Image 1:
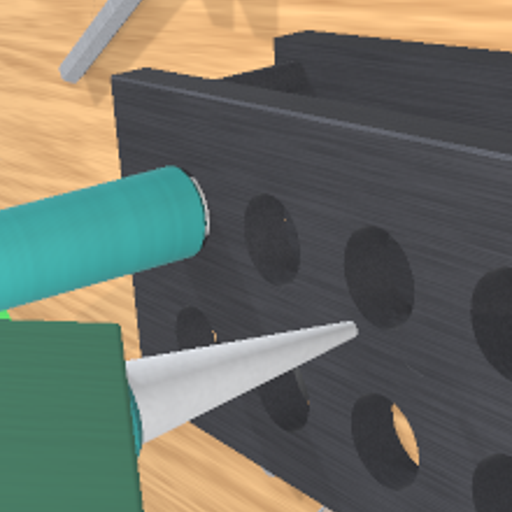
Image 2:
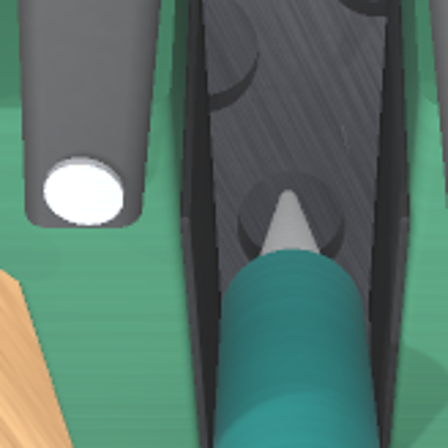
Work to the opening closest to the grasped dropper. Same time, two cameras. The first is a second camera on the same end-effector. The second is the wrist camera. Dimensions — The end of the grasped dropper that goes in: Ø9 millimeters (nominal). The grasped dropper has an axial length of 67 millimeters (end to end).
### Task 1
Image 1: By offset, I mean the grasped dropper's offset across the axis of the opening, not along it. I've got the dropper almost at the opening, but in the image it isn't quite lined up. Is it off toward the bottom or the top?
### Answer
bottom
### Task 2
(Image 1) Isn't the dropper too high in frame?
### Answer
No
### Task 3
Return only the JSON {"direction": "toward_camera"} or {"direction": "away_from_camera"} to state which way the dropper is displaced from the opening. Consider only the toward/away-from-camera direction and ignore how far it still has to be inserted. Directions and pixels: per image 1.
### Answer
{"direction": "toward_camera"}
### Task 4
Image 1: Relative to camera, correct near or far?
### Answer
Far
